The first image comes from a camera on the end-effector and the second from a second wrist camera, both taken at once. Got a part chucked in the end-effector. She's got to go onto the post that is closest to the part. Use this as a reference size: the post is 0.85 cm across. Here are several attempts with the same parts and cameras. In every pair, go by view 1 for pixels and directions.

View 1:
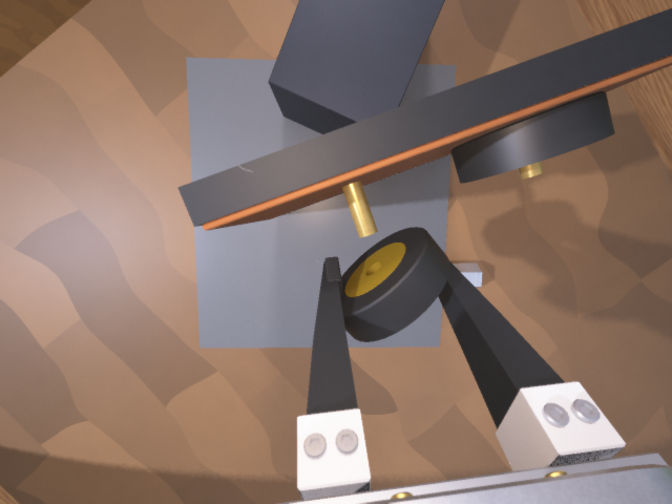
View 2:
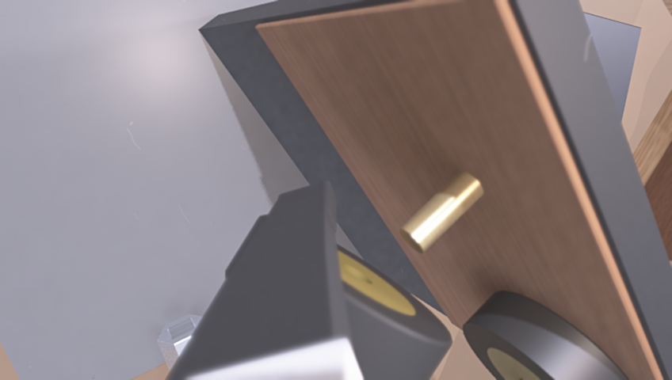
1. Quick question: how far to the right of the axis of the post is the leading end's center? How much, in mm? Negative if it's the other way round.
-3
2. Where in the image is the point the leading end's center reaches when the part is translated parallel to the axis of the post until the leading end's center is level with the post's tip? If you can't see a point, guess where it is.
(362, 235)

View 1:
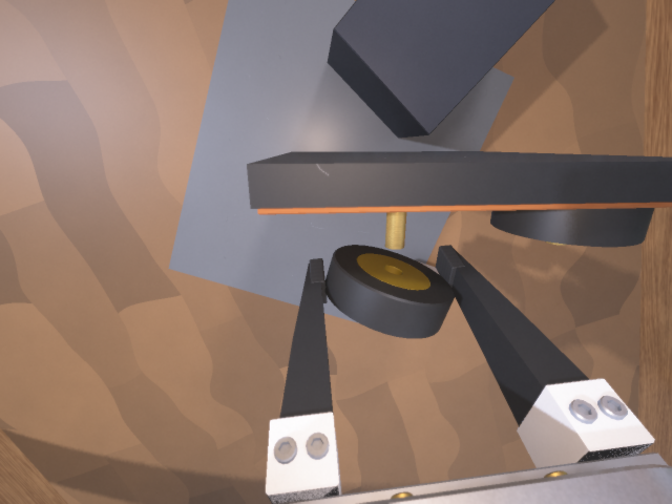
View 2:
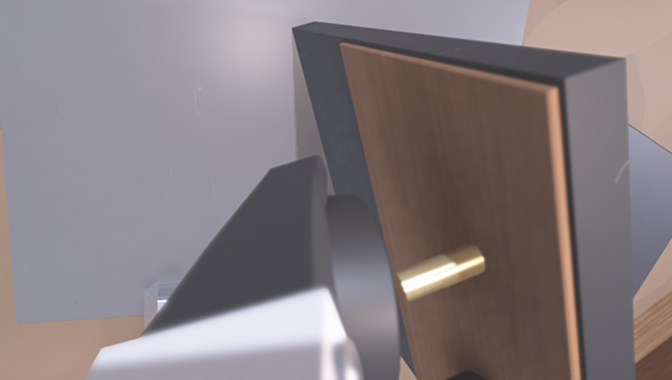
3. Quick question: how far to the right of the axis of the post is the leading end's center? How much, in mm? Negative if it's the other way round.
0
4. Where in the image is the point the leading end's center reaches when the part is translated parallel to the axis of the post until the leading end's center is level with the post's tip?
(394, 246)

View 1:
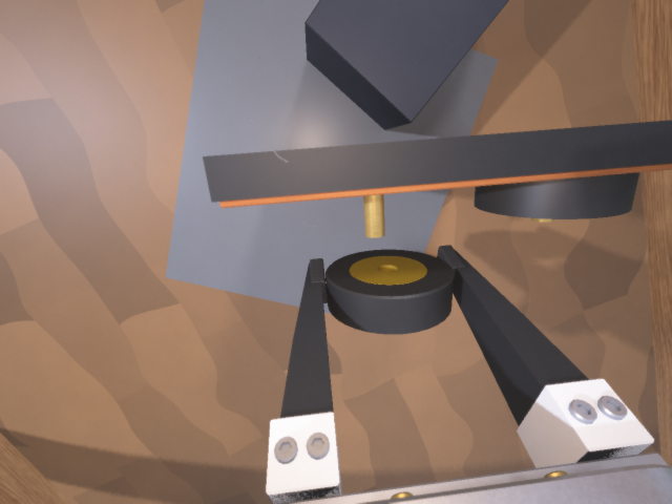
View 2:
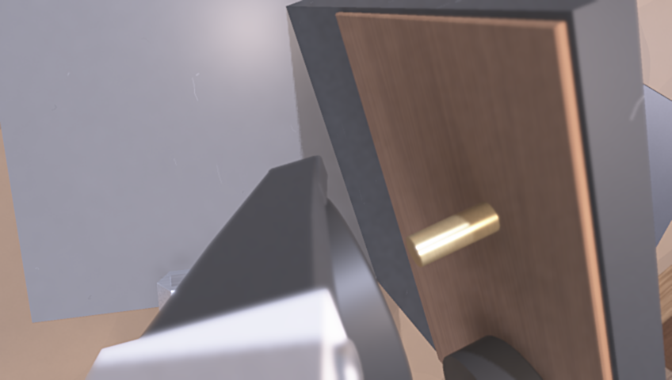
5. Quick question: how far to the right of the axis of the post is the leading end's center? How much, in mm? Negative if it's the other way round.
+5
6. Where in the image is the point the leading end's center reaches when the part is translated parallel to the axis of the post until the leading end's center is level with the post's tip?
(386, 233)

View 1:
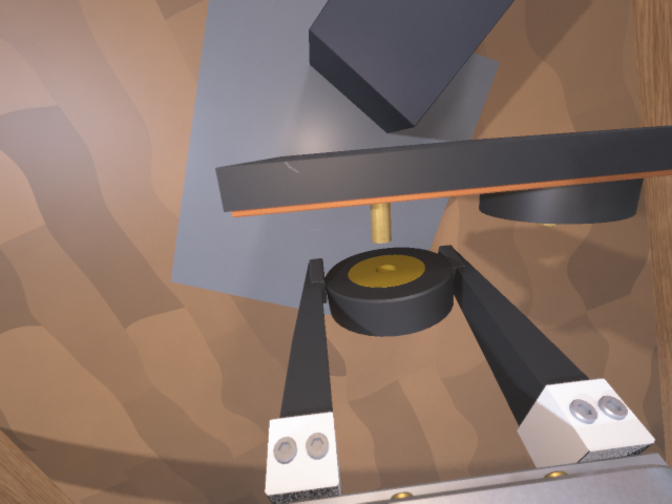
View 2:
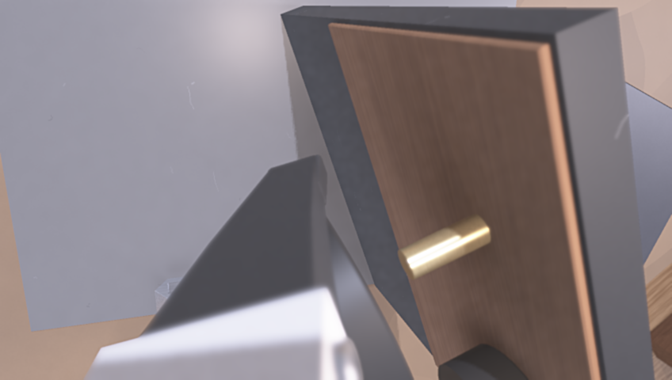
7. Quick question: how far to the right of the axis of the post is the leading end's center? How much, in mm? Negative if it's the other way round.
+1
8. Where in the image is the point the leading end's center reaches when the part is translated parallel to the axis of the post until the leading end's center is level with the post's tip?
(384, 240)
